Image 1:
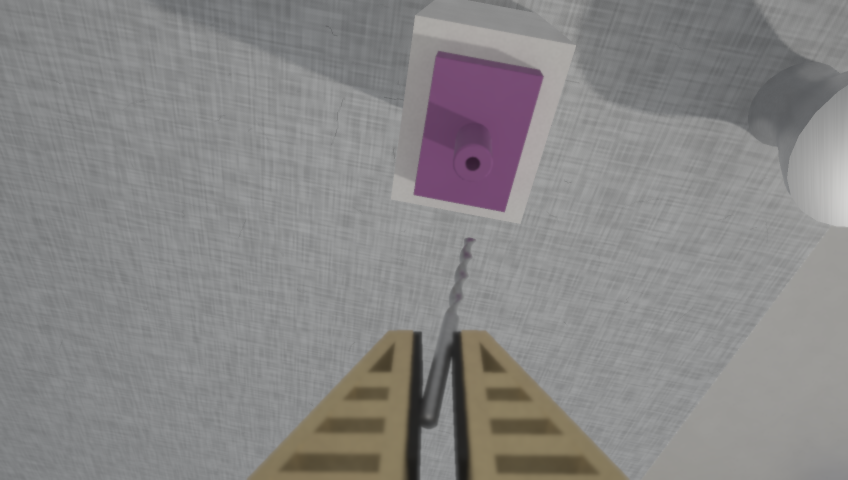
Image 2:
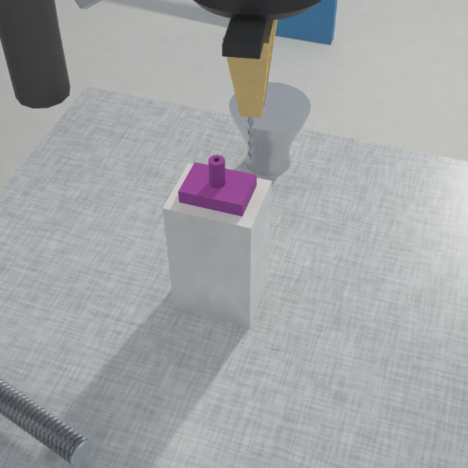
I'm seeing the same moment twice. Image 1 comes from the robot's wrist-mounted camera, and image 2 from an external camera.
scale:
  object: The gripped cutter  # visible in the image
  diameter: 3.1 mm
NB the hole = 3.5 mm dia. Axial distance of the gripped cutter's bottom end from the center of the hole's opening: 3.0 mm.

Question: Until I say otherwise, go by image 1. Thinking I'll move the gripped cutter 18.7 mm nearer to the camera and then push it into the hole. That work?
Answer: Not yet. Swing the gripped cutter's back end 6° to the right, pivoting on its leading end. Then make that move, and guide it straight in.
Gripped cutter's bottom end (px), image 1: x=470, y=240
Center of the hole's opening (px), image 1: x=472, y=163
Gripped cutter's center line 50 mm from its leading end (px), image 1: x=431, y=405
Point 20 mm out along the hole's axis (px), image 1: x=471, y=202
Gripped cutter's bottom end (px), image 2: x=250, y=158
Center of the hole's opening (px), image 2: x=216, y=159
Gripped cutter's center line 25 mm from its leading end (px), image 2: x=250, y=124
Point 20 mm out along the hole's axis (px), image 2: x=215, y=130
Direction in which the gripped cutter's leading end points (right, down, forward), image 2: [0.02, 0.62, 0.79]
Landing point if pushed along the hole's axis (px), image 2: x=250, y=162
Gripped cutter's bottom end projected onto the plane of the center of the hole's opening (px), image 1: x=470, y=233

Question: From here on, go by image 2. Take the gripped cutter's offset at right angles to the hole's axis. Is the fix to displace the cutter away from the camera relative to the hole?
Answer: Yes

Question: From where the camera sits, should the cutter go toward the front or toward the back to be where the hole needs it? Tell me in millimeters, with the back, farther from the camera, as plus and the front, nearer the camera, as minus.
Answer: +2.7 mm

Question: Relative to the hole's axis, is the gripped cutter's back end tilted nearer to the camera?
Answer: Yes

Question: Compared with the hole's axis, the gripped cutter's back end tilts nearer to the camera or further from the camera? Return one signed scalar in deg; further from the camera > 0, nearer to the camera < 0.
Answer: -6
